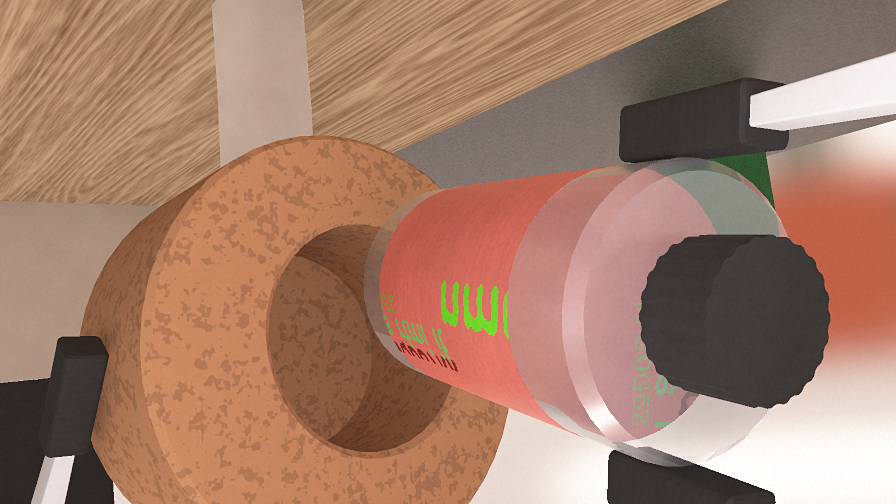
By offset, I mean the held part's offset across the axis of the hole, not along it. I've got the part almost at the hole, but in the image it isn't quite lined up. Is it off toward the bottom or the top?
top
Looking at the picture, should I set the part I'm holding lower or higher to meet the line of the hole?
lower
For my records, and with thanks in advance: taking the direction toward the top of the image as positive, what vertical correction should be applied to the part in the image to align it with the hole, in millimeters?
-8.1 mm
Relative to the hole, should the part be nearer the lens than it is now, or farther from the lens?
Nearer
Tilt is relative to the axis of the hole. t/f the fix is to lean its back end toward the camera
false
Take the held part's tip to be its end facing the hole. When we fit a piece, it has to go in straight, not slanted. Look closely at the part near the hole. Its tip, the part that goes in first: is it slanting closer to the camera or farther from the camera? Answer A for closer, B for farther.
B
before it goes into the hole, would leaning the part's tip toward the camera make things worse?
no
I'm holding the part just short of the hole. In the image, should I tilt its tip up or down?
Down
